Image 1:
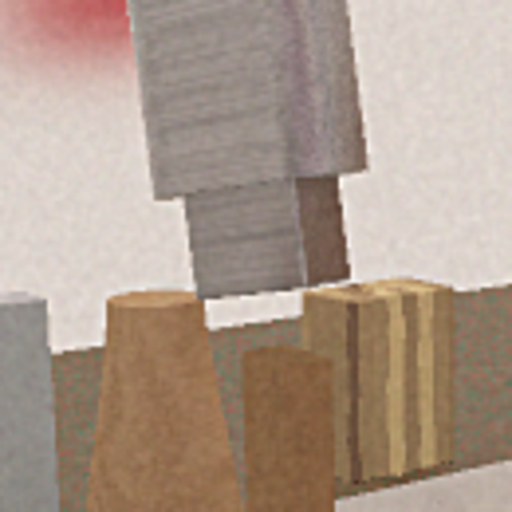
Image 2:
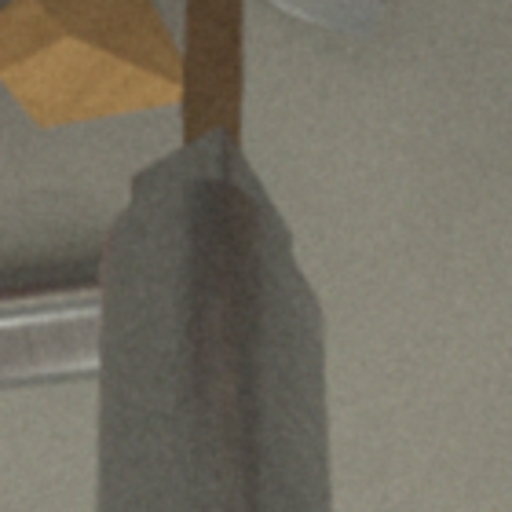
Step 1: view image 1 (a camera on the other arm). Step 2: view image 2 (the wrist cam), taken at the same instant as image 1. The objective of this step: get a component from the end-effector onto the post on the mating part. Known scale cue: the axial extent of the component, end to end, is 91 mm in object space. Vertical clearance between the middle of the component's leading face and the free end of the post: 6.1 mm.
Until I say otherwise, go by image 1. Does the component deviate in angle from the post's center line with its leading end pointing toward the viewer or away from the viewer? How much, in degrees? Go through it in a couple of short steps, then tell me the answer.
If it were straight, the component would be seen about 80° from end-on
It's seen about 88° from end-on
Its tail end leans 88 - 80 = 8° away from the viewer, so its leading end points toward the viewer
Answer: 8 degrees toward
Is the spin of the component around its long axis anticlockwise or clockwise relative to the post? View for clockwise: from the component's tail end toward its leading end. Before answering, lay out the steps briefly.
Across its leading end, its midline runs from [220, 296] to [330, 284]
Matched to the post, that would run from [244, 293] to [306, 288]
So it's rolled about 30° anticlockwise
Answer: anticlockwise
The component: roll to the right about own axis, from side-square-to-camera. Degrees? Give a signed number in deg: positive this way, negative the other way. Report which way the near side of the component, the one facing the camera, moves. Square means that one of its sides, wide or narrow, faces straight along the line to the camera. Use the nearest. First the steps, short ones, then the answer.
Across its leading end, its midline runs from [220, 296] to [330, 284]
Square to the camera, that would run from [209, 299] to [339, 282]
So it's rolled about 32° to the left
Answer: -32
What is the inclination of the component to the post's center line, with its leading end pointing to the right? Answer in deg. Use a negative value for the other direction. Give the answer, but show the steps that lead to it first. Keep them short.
Leading end at [274, 290]
20 mm back along its center line: [247, 85]
If it were straight, that would be at [268, 82]
The difference has a component of 21.3 px to the left
At about 10.47 px/mm, that's 21.3 / 10.47 = 2.0 mm
Its tail end leans asin(2.0 / 20) = 6° that way, so its leading end points to the right
Answer: +6
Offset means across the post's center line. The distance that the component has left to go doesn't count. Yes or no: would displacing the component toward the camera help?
Yes
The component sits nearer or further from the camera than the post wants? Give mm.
Further, 1.2 mm.
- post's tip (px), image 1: [286, 354]
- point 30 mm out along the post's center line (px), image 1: [277, 40]
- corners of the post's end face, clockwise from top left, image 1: [241, 350], [287, 344], [332, 359], [284, 366]
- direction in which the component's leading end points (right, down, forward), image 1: [0.13, 0.99, 0.03]
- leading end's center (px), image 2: [214, 206]
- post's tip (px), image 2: [212, 151]
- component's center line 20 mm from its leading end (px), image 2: [216, 377]
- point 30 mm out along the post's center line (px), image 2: [207, 351]
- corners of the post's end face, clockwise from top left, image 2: [181, 100], [242, 100], [240, 199], [183, 199]
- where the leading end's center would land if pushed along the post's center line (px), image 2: [214, 169]
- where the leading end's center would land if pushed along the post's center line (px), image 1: [275, 352]
